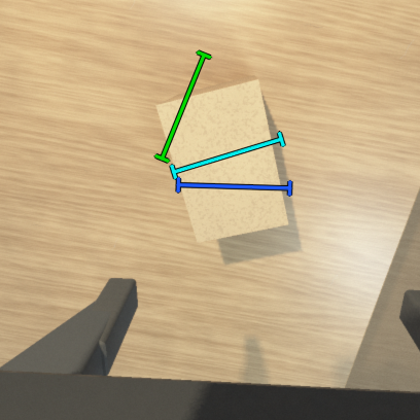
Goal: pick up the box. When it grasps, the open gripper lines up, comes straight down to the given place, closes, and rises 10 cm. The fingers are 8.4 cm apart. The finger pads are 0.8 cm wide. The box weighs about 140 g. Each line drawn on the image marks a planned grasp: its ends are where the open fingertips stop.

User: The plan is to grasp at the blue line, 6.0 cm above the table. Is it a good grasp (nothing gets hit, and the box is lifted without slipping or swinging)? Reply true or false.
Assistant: true
